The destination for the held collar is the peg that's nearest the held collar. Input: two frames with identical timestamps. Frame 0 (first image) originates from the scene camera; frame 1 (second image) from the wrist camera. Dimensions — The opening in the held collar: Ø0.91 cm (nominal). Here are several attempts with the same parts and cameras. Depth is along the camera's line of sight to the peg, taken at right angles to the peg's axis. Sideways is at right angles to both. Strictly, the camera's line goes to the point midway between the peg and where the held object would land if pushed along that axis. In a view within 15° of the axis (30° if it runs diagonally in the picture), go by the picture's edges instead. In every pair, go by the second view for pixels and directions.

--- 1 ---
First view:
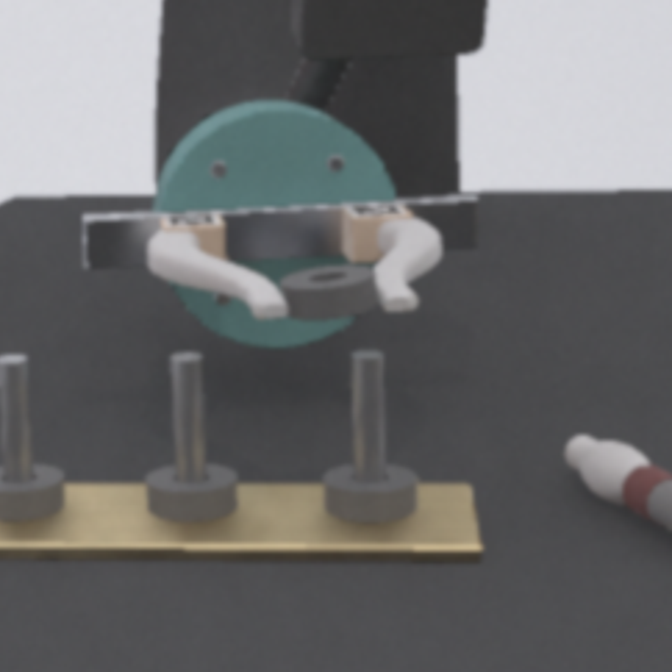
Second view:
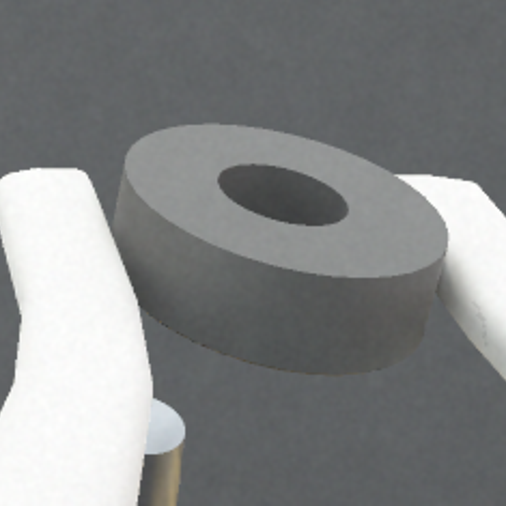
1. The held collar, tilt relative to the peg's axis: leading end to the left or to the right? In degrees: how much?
Left, 5°
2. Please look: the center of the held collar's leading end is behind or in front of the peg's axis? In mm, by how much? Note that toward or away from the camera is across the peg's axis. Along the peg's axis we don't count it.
Behind, 3 mm
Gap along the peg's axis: 12 mm

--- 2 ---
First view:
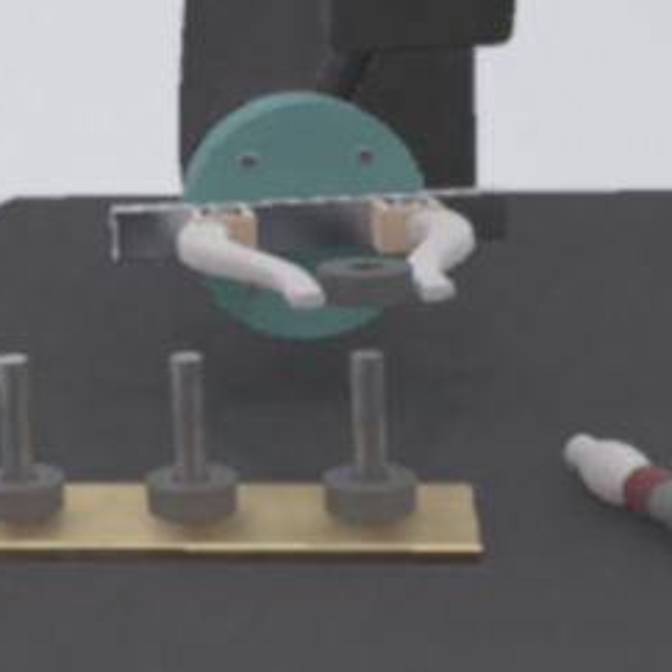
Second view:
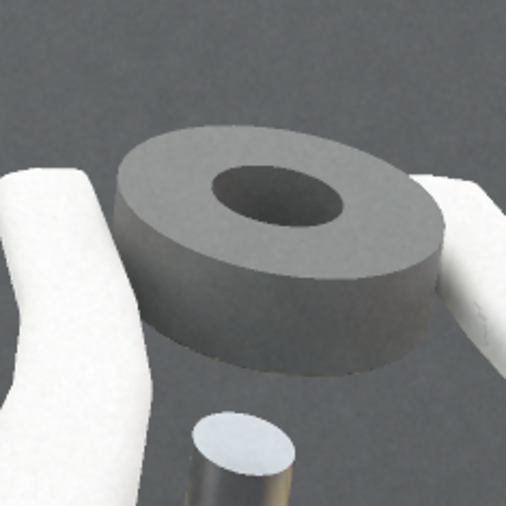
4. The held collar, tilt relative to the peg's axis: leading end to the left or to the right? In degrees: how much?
0°
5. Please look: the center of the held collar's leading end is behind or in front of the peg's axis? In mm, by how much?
0 mm
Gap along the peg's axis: 14 mm
